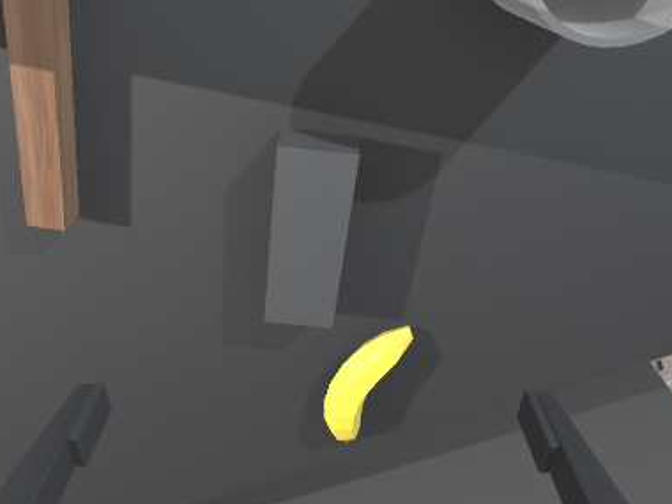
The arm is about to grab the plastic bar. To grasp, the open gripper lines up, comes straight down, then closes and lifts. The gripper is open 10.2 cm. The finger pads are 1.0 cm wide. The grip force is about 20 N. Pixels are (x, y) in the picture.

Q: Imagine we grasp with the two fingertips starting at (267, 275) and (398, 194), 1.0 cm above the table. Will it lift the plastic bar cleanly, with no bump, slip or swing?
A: No.
